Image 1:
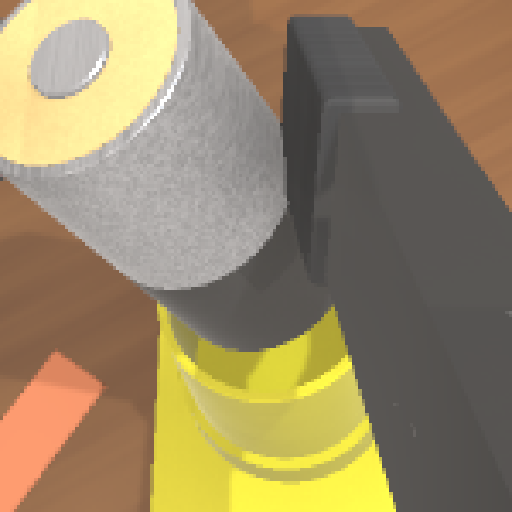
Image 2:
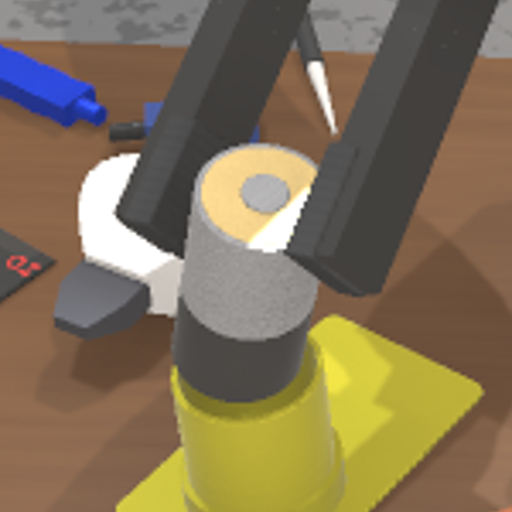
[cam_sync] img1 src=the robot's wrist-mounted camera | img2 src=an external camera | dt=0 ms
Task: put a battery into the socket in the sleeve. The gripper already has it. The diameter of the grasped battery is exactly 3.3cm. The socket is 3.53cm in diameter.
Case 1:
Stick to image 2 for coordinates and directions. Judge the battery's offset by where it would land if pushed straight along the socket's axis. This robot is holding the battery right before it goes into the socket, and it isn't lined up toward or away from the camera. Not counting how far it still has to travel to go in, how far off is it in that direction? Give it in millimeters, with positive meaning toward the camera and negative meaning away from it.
+1.8 mm
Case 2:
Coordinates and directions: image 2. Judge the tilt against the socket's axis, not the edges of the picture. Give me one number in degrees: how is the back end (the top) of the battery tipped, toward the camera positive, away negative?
+12°
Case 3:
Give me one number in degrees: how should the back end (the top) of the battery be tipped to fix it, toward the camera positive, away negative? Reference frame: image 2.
-12°
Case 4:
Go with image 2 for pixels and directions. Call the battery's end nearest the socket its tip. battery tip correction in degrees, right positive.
11
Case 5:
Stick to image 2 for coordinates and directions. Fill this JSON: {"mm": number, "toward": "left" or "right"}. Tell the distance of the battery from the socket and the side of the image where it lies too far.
{"mm": 1.8, "toward": "left"}
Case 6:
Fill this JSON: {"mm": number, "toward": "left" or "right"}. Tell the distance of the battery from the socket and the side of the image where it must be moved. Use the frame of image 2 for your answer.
{"mm": 1.8, "toward": "right"}
